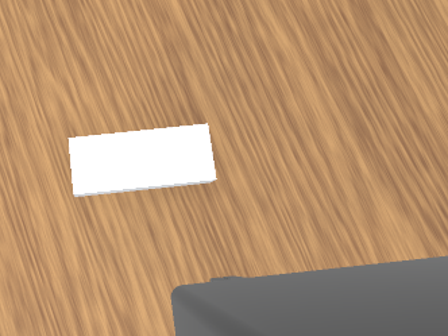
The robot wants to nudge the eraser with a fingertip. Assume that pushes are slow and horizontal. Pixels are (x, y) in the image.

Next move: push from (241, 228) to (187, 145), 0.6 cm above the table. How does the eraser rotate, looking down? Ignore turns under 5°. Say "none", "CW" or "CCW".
CCW
